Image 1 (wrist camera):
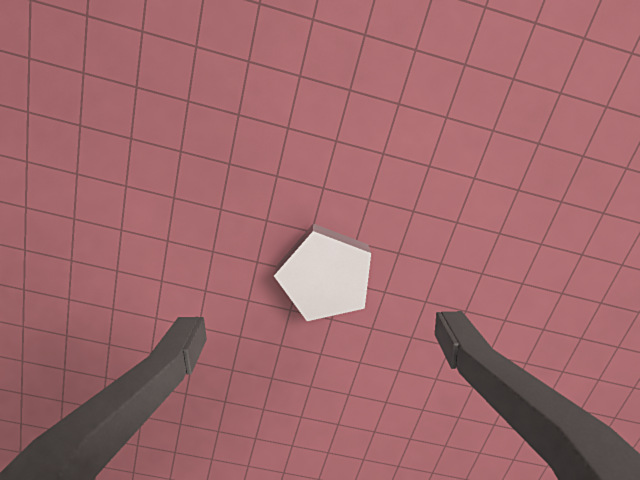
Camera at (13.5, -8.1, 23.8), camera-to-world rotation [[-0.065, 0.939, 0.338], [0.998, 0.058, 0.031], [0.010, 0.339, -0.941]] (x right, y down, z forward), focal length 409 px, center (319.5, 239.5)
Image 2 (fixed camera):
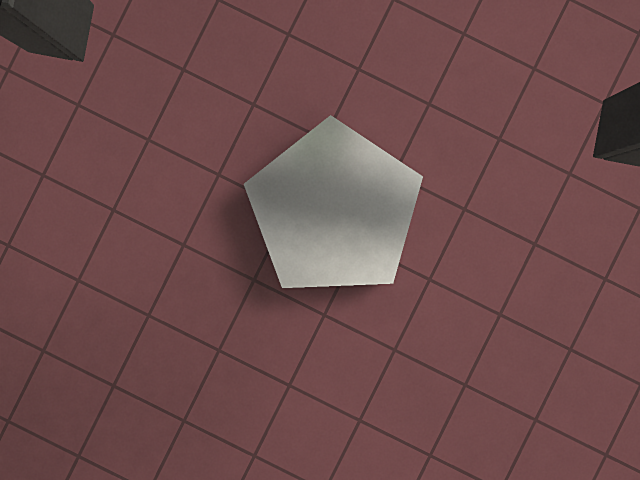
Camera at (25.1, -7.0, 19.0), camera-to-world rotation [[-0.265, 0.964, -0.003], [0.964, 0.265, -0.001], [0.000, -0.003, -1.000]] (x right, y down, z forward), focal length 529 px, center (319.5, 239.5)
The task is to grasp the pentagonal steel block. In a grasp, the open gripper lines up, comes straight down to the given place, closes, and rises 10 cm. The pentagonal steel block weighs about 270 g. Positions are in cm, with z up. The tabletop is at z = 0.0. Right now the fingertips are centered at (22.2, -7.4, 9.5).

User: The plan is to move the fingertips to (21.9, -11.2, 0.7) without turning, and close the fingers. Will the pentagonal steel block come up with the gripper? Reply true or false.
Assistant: false

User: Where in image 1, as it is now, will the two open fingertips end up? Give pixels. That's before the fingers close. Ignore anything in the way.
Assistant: (178, 239) and (332, 236)

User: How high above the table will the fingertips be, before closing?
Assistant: 0.7 cm

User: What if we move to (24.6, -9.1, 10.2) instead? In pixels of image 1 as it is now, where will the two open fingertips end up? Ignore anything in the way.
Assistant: (159, 384) and (387, 380)

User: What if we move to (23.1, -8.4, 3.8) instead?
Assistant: (213, 283) and (383, 279)

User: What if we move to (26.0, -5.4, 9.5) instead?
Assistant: (253, 405) and (465, 400)
